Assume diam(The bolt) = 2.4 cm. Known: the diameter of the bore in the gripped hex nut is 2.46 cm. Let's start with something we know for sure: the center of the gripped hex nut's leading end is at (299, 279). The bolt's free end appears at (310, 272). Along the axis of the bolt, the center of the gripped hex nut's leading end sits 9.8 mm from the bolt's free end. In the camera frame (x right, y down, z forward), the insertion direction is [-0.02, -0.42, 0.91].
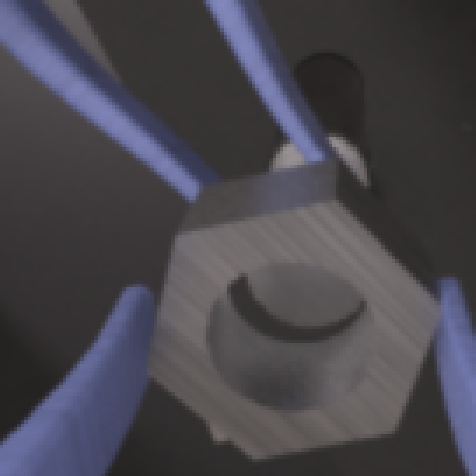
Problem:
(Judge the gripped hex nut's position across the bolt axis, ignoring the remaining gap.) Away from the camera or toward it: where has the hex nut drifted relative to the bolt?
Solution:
Toward it

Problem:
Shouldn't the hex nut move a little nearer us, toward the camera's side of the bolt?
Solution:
No

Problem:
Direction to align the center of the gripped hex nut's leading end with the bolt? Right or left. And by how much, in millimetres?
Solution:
right, 1.9 mm

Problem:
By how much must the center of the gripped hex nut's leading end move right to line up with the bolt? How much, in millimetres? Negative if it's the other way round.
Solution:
1.9
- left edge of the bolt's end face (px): (250, 265)
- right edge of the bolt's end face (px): (371, 278)
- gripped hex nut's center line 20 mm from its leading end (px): (292, 338)
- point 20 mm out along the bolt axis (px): (306, 324)
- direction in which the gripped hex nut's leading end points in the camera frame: [-0.02, -0.42, 0.91]
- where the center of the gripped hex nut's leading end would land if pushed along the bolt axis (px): (302, 256)
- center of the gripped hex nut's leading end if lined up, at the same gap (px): (308, 296)
